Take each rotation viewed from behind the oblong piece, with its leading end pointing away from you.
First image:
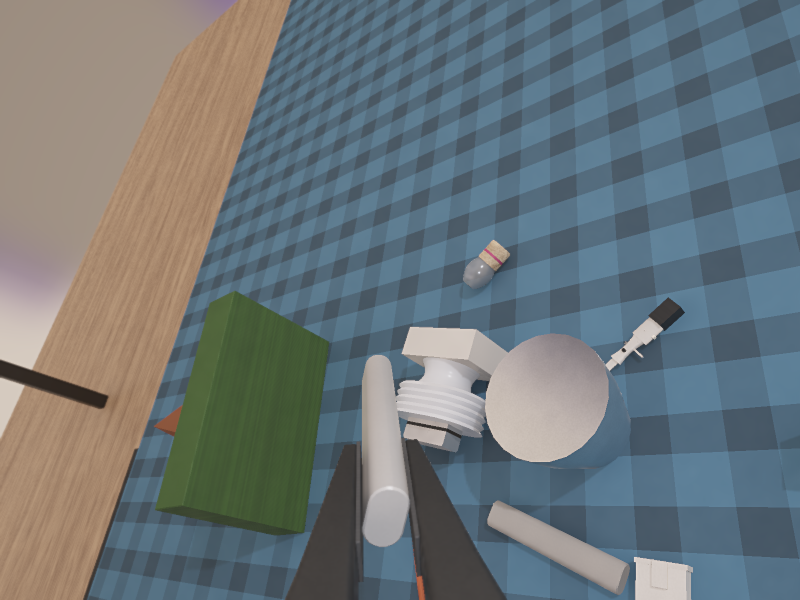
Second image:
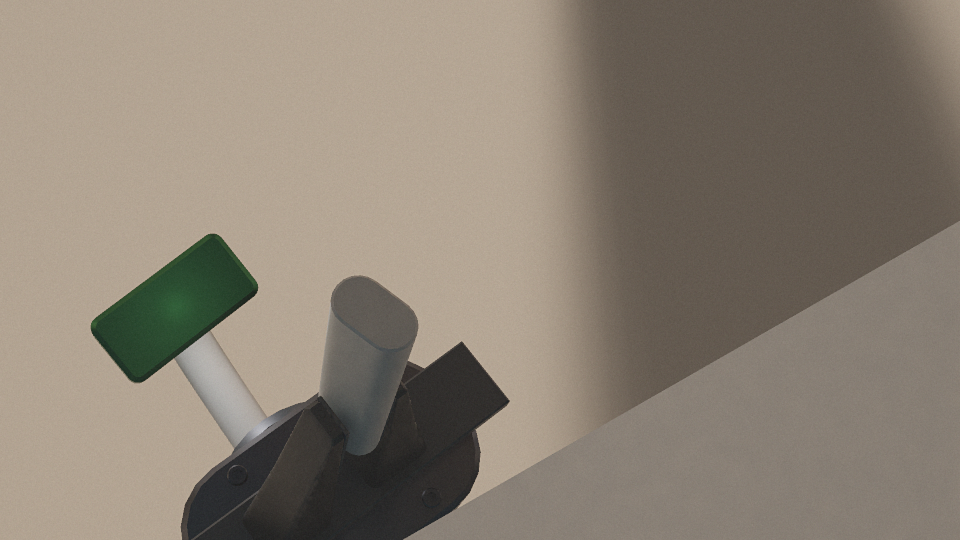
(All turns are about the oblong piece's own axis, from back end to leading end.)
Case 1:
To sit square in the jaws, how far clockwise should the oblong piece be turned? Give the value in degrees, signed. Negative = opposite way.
-15
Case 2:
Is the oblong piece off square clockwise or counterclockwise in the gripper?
Clockwise
